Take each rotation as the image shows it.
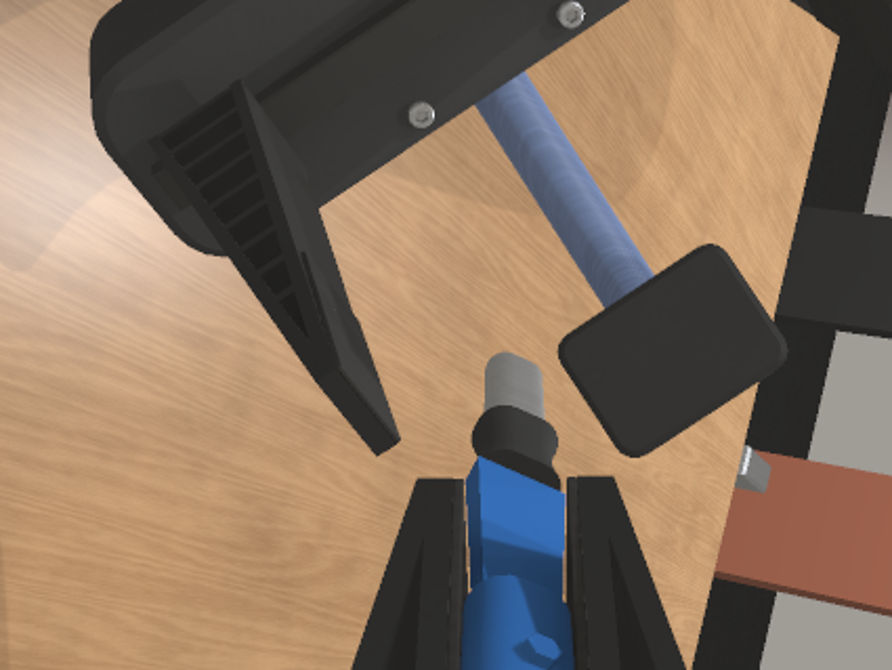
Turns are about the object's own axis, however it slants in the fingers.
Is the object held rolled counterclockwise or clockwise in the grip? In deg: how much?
clockwise, 27°
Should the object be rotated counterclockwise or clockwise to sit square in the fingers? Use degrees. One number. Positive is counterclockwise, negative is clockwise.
+27
